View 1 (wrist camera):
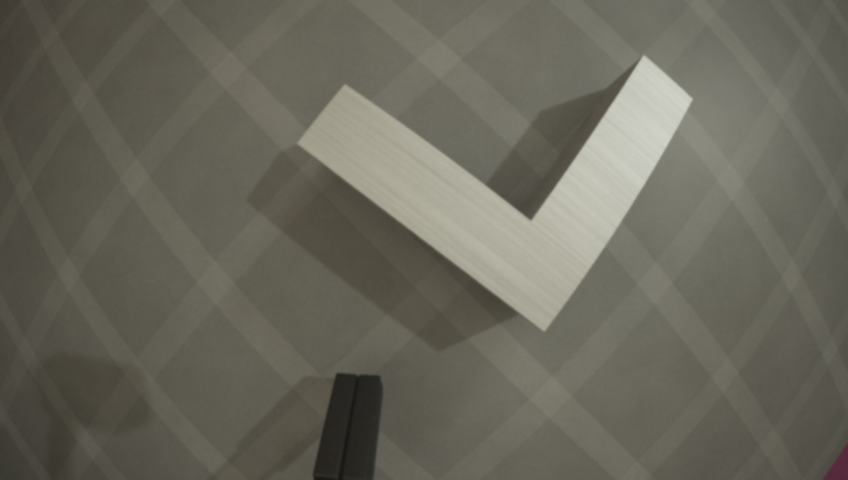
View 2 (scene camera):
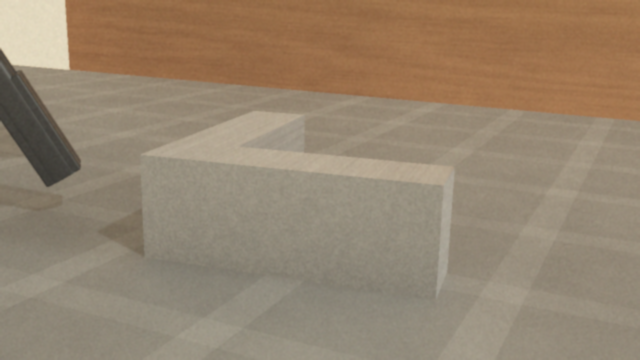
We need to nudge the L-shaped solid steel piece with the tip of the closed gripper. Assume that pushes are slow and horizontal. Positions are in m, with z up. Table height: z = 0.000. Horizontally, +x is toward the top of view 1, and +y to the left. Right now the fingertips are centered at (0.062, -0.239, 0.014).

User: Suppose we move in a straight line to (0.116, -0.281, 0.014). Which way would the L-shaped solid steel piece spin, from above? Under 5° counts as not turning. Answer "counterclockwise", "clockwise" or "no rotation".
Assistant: no rotation

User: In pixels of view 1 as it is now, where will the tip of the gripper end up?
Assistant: (497, 212)
